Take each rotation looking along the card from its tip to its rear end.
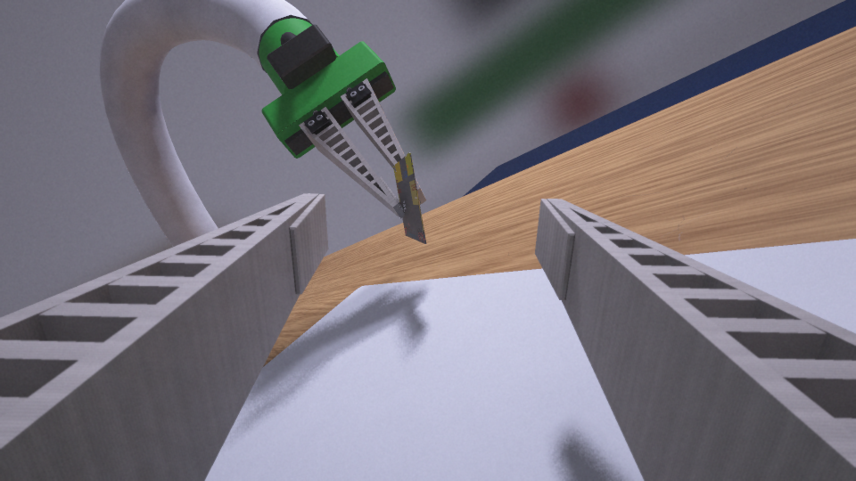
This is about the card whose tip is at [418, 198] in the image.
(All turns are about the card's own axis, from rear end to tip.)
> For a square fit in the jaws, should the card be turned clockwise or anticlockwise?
Anticlockwise

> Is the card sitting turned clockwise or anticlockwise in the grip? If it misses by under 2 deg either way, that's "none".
Clockwise

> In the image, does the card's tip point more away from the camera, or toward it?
Toward
